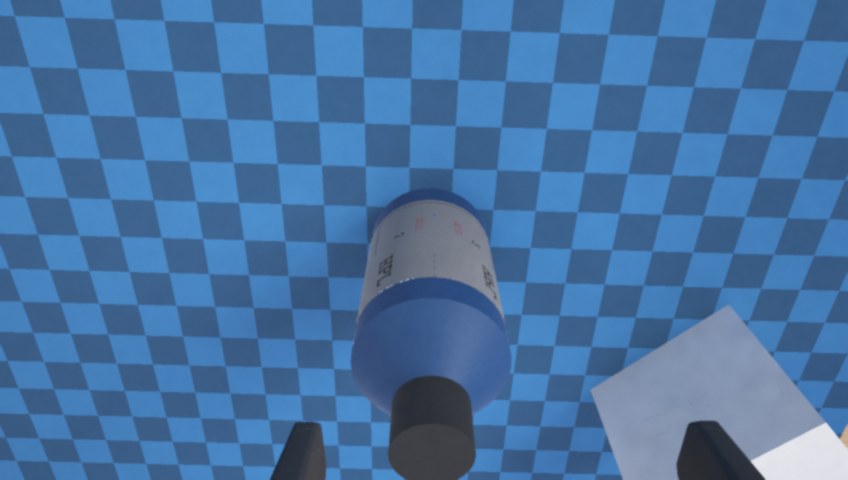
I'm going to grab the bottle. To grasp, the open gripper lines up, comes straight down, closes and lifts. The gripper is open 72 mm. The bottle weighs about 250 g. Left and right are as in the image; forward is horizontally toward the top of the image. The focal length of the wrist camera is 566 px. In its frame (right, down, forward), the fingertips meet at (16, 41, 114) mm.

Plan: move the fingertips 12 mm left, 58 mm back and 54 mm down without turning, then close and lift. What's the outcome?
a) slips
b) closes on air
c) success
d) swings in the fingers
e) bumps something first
c

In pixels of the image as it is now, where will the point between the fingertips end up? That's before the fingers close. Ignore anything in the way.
(436, 439)

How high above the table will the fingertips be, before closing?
135 mm
